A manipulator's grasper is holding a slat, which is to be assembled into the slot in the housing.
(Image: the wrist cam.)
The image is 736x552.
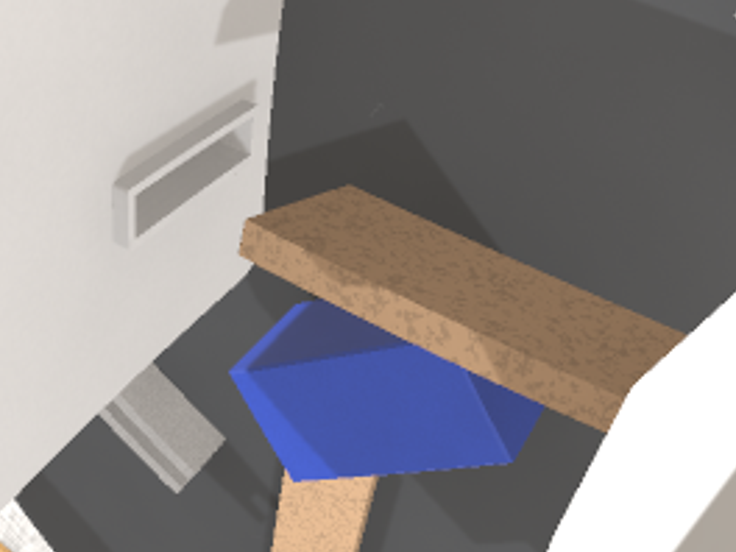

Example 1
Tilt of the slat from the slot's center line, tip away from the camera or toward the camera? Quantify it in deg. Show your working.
Tip at (296, 216)
30 mm back along its center line: (519, 321)
If it were straight, that would be at (526, 312)
The difference has a component of 2.7 px toward the camera
At about 1.73 px/mm, that's 2.7 / 1.73 = 1.6 mm
Its rear end leans asin(1.6 / 30) = 3° that way, so its tip points away from the camera
=> Away, 3°

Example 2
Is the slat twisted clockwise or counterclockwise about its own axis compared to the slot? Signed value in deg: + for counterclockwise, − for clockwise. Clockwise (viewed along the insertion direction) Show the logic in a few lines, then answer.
Across its tip, its midline runs from (292, 232) to (300, 199)
Matched to the slot, that would run from (295, 231) to (297, 201)
So it's rolled about 15° clockwise
=> -15

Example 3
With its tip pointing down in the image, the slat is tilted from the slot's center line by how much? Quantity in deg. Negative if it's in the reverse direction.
-2
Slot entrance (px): (196, 173)
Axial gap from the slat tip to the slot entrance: 14.3 mm
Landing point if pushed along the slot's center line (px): (201, 174)
